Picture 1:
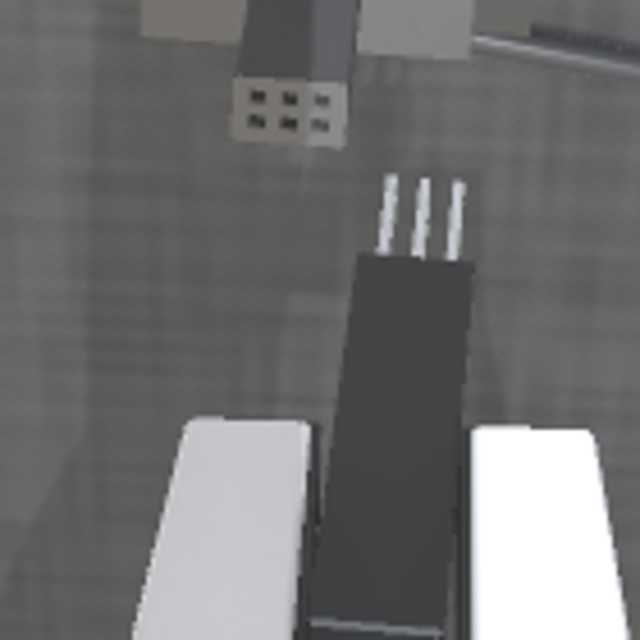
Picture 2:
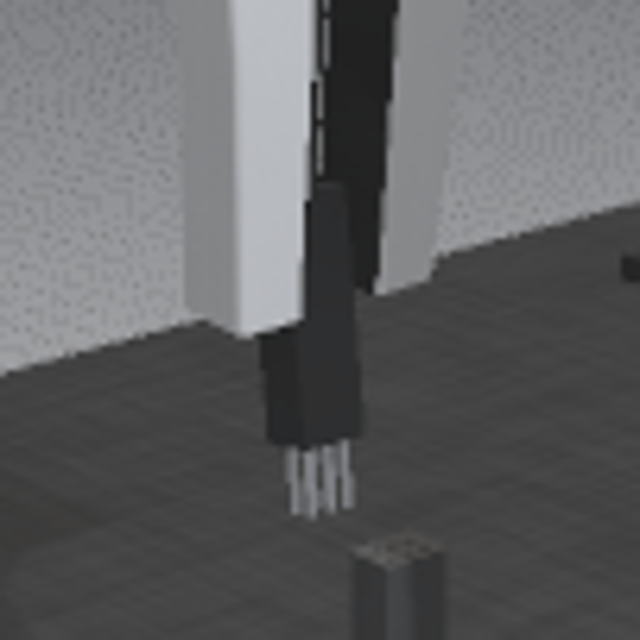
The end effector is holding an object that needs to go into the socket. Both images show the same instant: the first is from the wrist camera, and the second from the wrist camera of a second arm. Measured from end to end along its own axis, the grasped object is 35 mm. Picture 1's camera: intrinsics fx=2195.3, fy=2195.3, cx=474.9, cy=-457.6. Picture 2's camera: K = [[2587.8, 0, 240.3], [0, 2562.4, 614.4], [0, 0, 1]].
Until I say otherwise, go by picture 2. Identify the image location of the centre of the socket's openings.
(399, 549)
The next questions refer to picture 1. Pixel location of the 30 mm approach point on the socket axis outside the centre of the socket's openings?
(244, 416)
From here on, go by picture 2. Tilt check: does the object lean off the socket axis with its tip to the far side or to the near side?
near side
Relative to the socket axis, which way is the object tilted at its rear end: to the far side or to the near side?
far side
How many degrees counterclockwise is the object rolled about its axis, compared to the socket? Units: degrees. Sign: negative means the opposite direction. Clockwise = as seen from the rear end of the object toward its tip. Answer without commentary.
2
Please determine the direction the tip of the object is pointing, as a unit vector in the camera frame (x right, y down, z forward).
[0.09, 0.96, 0.27]
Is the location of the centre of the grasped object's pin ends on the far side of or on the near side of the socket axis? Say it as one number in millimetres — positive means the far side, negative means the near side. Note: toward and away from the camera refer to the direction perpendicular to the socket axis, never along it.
-7.2
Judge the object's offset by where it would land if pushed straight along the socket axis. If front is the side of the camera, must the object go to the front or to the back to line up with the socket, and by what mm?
To the back, 7.2 mm.
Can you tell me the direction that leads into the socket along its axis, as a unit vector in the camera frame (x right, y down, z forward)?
[0.01, 0.91, 0.41]
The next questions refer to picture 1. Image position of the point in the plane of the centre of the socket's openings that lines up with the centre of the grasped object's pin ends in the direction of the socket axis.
(429, 124)
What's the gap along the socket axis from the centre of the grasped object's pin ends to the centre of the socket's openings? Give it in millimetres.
7.6 mm
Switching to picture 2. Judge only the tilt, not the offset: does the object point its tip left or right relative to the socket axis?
right
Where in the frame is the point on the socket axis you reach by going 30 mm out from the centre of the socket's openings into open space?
(403, 294)
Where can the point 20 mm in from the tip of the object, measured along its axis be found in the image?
(307, 329)
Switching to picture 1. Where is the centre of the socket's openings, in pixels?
(289, 112)
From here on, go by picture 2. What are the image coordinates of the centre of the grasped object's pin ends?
(322, 510)
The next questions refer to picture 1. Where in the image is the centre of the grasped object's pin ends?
(425, 192)
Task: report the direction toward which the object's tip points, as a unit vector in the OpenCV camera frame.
[0.07, -0.59, 0.81]
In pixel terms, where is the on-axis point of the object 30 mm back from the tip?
(383, 572)
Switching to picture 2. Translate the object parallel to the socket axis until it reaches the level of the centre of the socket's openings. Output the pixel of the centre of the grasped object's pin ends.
(322, 574)
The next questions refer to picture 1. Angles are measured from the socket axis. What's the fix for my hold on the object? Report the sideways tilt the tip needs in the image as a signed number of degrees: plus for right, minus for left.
-2°
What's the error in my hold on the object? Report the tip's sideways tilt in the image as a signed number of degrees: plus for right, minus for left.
2°
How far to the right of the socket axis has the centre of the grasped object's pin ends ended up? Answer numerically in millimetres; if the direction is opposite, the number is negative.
11.1
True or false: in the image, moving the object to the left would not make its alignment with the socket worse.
True
